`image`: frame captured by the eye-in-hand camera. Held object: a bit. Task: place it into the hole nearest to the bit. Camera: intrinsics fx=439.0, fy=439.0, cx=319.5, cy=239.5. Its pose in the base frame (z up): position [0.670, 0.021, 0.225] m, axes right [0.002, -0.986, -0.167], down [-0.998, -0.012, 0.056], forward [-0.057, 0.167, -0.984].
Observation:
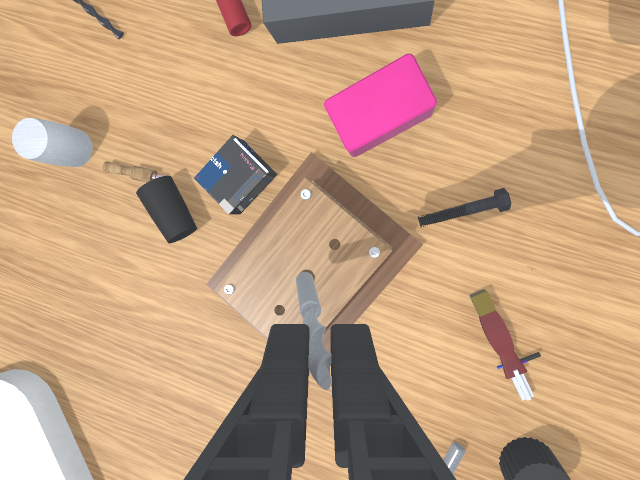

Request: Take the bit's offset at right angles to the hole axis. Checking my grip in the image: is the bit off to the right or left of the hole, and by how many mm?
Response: Right, 3 mm
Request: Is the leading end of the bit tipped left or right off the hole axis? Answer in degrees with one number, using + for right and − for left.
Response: -15
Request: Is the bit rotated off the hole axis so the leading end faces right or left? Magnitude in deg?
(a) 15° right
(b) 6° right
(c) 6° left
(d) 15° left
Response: d
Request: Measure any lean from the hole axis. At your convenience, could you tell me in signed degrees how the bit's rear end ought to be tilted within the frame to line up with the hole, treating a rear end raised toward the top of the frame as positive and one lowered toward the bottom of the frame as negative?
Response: +10°
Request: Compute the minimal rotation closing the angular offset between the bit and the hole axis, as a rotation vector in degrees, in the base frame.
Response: [-15, 10, 0]
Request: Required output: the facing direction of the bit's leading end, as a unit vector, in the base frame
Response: [0.17, 0.26, -0.95]
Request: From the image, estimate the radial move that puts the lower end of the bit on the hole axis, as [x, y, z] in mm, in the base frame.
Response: [-2.4, 3.4, 0.0]
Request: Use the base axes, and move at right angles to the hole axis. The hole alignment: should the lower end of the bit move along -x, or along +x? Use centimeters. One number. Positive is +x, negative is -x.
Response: -0.2
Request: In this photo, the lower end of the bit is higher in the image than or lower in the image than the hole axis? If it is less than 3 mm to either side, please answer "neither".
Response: neither
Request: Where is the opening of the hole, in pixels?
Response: (306, 277)
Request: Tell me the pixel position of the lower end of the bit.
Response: (304, 279)
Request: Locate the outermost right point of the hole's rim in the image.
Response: (314, 277)
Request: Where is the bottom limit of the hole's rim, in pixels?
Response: (306, 285)
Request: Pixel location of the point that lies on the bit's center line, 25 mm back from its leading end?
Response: (308, 301)
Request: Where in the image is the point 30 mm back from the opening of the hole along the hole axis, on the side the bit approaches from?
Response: (291, 288)
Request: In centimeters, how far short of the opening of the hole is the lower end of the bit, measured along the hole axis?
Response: Unclear when looking along the axis: probably 1.6 to 3.8 cm. A side view would settle it.
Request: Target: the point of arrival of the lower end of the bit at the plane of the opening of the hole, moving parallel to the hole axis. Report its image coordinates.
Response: (314, 272)
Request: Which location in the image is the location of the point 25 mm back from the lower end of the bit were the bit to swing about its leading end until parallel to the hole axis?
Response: (290, 289)
